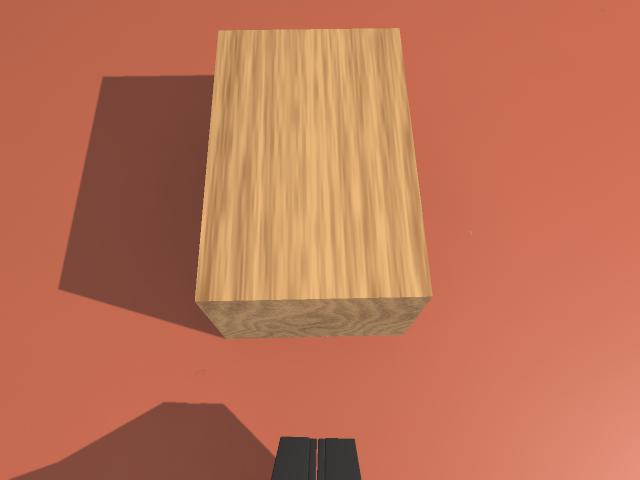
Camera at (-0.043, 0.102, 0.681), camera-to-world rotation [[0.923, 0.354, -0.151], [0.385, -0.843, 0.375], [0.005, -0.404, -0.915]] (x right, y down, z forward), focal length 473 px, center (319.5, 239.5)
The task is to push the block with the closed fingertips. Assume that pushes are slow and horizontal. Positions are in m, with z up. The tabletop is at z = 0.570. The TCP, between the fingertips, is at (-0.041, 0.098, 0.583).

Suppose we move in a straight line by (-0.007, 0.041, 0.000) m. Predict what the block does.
It slides, and turns counterclockwise by about 5° (seen from above).
